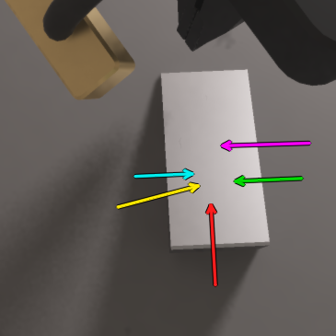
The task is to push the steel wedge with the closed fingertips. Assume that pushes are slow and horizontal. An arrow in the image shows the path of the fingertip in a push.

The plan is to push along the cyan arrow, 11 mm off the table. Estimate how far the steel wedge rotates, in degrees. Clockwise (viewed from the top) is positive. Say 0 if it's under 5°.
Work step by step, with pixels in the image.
The push goes from (135, 176) to (192, 173).
In the image, it goes mostly right.
The center of mass is at (212, 183).
The push's line passes above the center of mass.
Pushing right, above the center of mass, turns it clockwise.
Answer: 9
